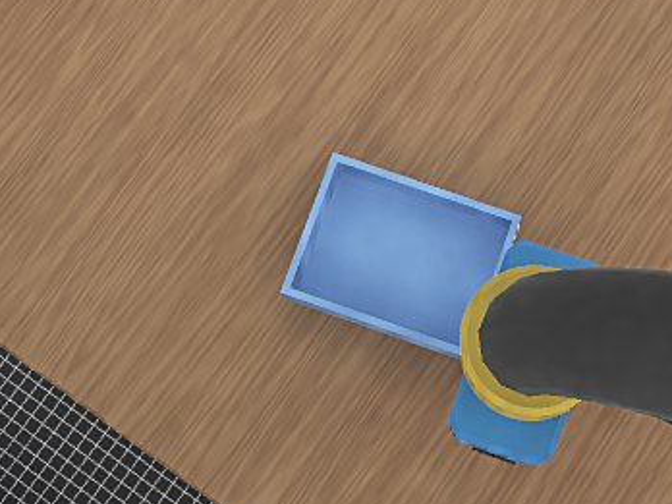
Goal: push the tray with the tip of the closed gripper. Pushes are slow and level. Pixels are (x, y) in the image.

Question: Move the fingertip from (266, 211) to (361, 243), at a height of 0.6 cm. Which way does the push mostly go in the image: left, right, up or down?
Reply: right

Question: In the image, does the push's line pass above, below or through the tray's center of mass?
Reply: Through it

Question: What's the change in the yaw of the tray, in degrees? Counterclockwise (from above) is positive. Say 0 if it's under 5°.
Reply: 0
